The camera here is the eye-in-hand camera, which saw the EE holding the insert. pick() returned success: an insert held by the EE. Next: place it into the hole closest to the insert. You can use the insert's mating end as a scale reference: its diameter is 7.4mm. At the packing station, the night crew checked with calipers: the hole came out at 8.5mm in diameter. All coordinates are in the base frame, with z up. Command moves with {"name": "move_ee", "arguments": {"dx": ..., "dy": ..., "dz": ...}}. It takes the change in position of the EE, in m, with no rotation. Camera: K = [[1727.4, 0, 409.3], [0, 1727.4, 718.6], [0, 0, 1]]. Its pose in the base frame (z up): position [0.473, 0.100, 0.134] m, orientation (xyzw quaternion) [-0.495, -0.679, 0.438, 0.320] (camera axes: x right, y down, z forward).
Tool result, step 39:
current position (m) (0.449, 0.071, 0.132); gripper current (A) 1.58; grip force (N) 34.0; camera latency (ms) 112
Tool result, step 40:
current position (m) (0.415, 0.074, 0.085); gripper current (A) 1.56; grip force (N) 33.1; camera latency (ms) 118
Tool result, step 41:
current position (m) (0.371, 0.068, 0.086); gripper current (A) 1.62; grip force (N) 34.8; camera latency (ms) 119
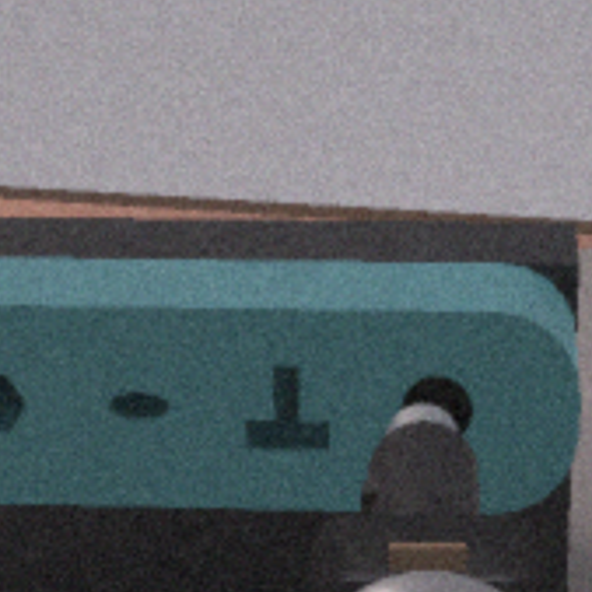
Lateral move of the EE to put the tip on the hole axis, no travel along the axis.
{"name": "move_ee", "arguments": {"dx": 0.000, "dy": 0.000, "dz": -0.004}}
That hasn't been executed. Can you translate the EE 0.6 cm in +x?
{"name": "move_ee", "arguments": {"dx": 0.006, "dy": 0.000, "dz": 0.000}}
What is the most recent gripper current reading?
1.62 A
